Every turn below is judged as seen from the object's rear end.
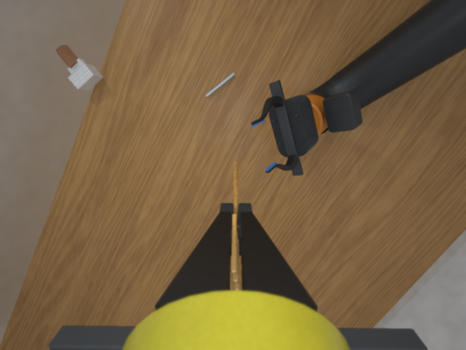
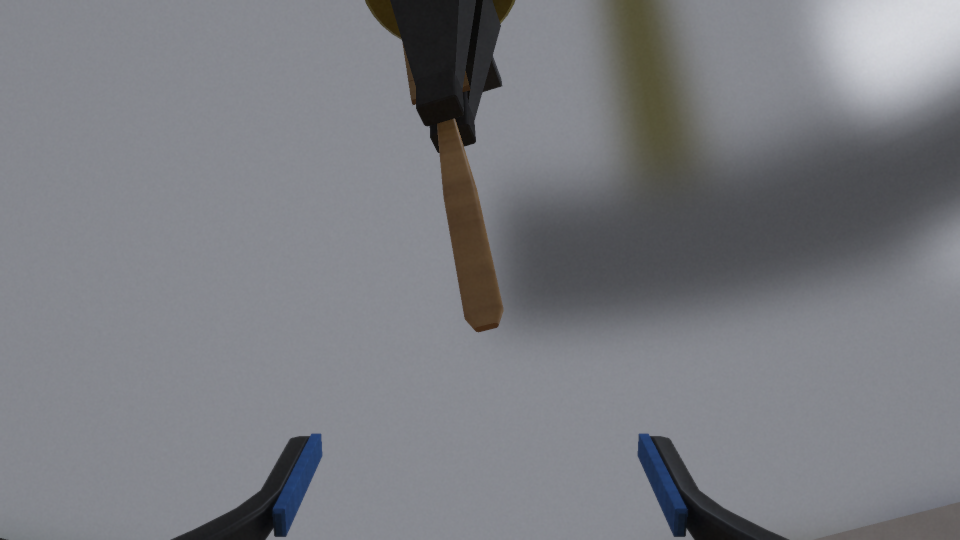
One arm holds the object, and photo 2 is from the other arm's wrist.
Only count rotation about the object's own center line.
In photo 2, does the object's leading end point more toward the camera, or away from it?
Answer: Toward

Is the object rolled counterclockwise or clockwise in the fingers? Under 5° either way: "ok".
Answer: Counterclockwise

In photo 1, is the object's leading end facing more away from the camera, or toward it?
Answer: Away

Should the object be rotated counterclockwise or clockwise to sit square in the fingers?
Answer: Clockwise
